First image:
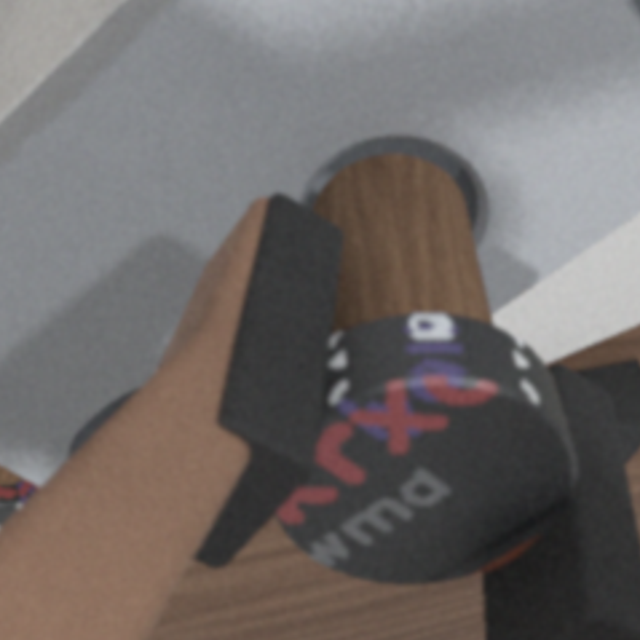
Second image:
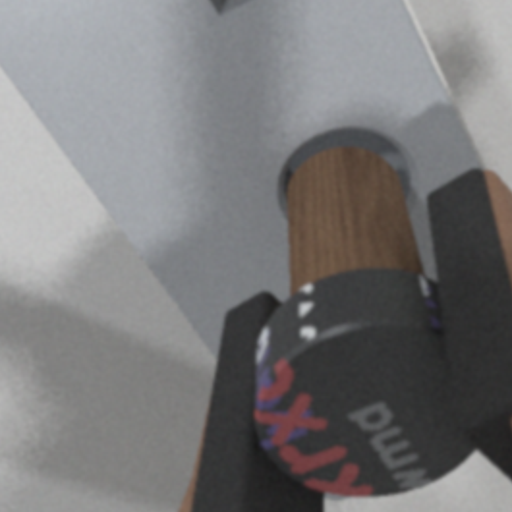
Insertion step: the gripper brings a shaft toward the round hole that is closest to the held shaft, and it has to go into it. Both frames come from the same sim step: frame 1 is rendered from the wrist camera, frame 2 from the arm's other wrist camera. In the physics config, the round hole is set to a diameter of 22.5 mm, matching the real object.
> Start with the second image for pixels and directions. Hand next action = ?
Shift the shaft 0.9 mm to the right. Then slide it straight in.

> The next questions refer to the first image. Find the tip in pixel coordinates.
(389, 221)

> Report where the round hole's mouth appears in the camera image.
(393, 219)

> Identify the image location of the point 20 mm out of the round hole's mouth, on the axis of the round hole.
(407, 318)

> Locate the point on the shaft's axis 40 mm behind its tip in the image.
(420, 450)

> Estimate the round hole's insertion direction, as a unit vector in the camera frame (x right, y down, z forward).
[-0.08, -0.63, 0.78]

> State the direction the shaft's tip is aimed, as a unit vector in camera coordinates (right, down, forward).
[-0.08, -0.62, 0.78]

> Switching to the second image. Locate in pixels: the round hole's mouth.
(348, 189)

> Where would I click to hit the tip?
(344, 196)

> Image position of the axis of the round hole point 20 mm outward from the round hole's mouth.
(362, 264)

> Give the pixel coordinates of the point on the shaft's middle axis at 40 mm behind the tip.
(371, 379)

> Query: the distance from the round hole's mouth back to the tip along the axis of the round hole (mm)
1.5 mm

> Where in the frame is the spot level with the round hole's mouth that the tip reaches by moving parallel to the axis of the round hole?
(343, 191)

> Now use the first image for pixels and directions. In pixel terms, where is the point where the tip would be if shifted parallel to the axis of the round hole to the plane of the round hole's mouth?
(388, 214)

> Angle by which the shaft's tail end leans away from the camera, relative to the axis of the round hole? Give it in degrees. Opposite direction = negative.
-1

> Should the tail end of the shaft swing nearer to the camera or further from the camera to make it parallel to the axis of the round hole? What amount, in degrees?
further, 1°
